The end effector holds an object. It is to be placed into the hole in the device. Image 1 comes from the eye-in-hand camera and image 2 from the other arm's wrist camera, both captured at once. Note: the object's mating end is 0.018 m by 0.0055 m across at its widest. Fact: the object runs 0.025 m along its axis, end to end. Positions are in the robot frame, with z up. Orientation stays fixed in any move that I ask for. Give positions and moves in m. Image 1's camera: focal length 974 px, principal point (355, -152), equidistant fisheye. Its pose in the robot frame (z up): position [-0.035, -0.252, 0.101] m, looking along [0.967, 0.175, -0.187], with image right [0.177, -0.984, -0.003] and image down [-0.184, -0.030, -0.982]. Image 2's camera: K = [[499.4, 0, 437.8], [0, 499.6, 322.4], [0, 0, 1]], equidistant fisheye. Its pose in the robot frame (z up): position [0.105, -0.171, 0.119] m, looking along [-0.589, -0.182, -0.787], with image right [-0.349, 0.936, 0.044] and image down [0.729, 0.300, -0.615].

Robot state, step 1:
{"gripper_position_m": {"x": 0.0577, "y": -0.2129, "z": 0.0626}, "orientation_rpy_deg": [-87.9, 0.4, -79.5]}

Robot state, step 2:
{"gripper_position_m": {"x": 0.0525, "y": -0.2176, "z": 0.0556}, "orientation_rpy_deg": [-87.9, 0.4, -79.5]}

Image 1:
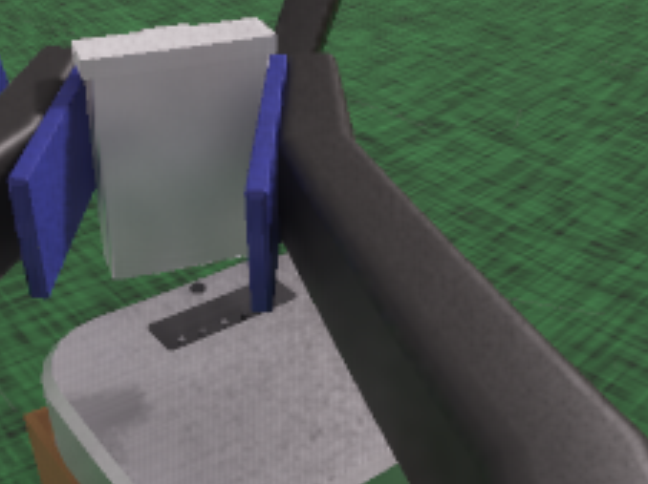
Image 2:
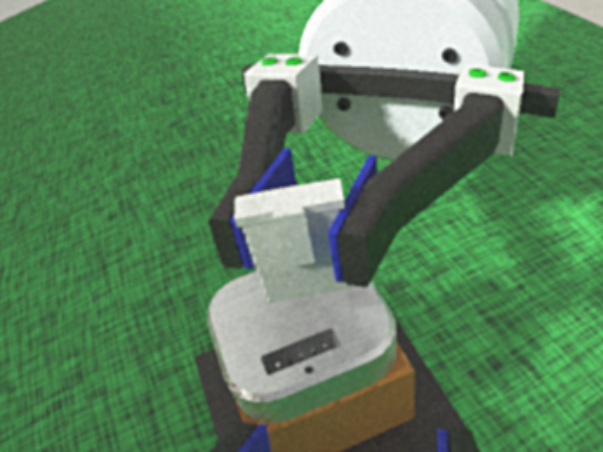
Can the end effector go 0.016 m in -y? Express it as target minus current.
{"x": 0.0000, "y": -0.0160, "z": 0.0000}

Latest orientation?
[-87.9, 0.4, -79.5]

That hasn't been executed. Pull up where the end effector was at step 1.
{"x": 0.0577, "y": -0.2129, "z": 0.0626}
